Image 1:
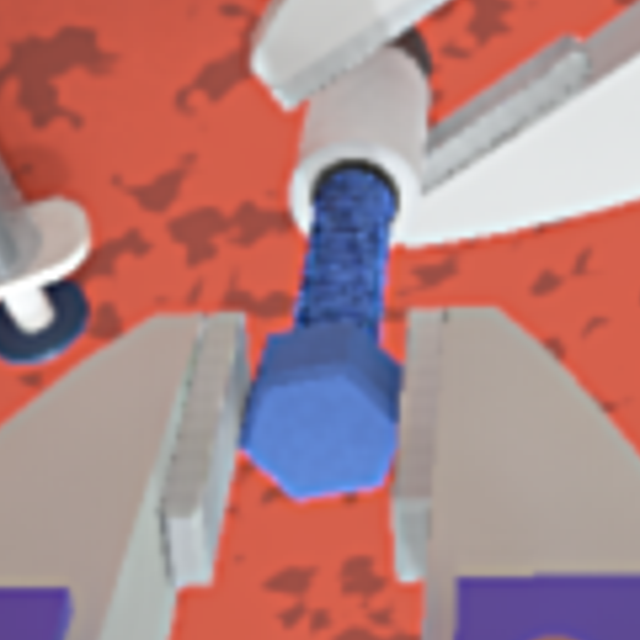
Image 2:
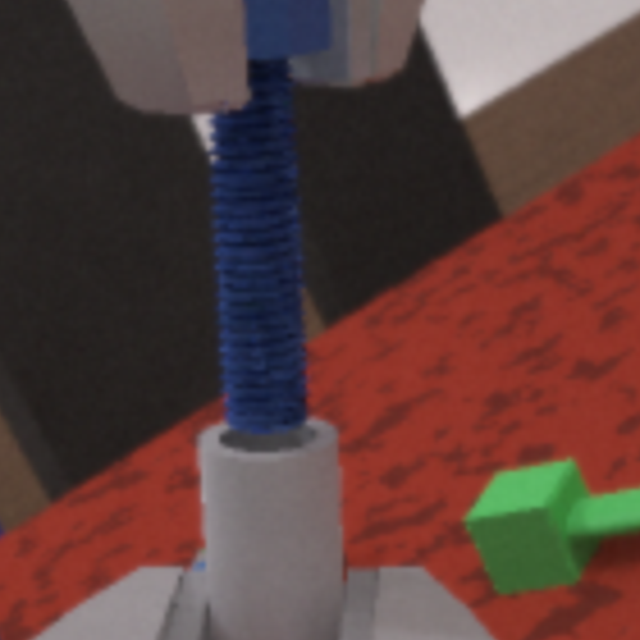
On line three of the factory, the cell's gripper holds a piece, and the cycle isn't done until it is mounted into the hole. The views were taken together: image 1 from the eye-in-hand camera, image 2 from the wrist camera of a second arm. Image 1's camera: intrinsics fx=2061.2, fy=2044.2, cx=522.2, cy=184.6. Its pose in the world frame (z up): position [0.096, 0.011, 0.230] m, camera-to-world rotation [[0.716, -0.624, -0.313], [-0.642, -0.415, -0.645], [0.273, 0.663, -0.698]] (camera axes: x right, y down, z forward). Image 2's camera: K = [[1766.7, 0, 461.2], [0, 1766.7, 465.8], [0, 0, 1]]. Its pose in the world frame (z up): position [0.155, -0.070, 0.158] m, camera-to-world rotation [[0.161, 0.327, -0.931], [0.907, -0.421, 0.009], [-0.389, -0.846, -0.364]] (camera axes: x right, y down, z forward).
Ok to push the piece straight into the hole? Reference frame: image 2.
Yes. It's lined up and straight, so slide it straight in.
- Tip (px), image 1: x=354, y=205
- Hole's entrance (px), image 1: x=355, y=198
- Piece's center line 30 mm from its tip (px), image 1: x=321, y=431
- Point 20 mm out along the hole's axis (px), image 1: x=335, y=337
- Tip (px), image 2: x=267, y=421
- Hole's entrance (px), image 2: x=268, y=436
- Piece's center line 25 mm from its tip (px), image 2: x=248, y=52
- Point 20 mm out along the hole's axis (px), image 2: x=253, y=147
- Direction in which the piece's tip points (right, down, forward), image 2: [0.01, 0.94, 0.33]
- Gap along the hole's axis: 1 mm
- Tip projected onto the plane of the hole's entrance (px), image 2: x=268, y=436
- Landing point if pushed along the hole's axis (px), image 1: x=355, y=198
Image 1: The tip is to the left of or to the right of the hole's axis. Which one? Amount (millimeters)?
0 mm
